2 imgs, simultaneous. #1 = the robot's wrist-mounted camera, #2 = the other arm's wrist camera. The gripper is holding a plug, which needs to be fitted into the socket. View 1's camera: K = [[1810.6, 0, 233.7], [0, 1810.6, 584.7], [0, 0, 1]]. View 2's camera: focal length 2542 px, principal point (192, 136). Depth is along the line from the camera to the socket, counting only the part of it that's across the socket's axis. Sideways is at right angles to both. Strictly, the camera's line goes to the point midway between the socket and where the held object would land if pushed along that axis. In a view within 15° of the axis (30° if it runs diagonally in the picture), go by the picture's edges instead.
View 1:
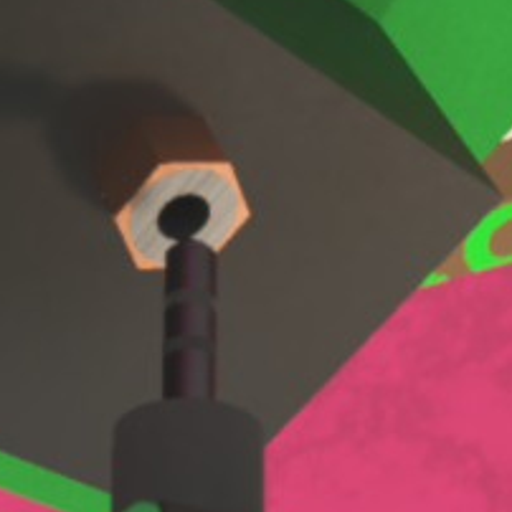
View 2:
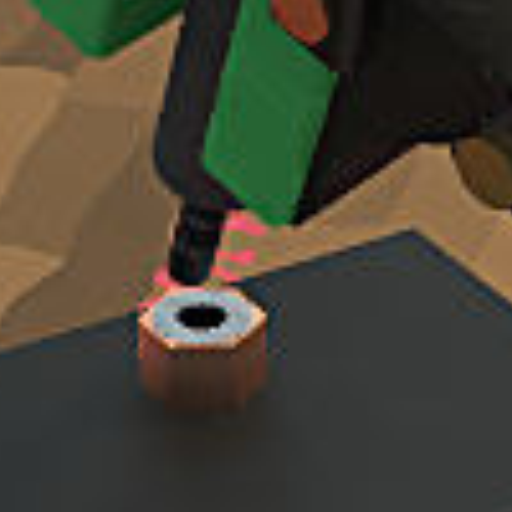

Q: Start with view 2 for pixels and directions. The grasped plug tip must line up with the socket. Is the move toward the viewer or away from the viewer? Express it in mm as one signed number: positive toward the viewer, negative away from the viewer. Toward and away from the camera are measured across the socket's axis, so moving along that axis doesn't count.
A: -0.6

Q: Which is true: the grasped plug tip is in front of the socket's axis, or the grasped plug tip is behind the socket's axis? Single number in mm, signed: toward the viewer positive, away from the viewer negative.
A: 0.6

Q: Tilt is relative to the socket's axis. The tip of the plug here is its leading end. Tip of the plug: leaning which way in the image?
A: Left

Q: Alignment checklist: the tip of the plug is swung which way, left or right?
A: left

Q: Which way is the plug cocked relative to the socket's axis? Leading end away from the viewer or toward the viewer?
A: away

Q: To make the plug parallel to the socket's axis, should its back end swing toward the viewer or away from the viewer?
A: away
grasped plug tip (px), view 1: (190, 248)
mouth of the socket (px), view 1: (183, 216)
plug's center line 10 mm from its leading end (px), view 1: (189, 379)
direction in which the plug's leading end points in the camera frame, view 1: [0.00, -0.92, 0.39]
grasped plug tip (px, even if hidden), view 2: (187, 272)
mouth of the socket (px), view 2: (202, 317)
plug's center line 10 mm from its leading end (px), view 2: (209, 192)
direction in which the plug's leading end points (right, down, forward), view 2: [-0.16, 0.63, 0.76]
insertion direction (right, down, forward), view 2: [0.03, 0.89, 0.46]
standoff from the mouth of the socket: 4.4 mm
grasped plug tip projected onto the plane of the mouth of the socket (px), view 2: (188, 321)
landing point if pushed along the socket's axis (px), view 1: (170, 210)
